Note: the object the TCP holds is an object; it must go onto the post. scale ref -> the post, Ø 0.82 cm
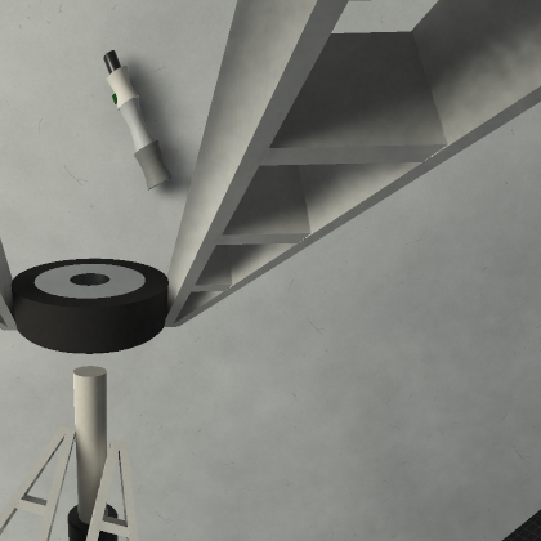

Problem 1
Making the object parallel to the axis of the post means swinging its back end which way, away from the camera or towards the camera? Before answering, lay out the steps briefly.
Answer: If it were straight, the object would be seen about 78° from end-on
It's seen about 67° from end-on
Its back end leans 78 - 67 = 11° towards the camera, so its leading end points away from the camera
=> Away
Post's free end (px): [89, 371]
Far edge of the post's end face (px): [89, 366]
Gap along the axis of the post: 12.8 mm
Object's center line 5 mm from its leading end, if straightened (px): [90, 299]
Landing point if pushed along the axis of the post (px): [91, 374]
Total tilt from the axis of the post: 10°
